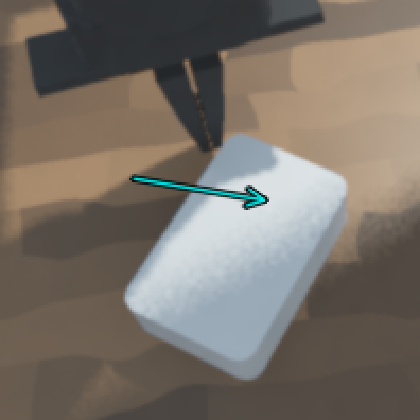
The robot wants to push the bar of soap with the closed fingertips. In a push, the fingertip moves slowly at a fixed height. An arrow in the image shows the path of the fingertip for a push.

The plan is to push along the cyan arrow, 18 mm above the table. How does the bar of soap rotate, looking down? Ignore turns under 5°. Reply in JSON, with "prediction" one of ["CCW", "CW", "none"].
{"prediction": "CW"}
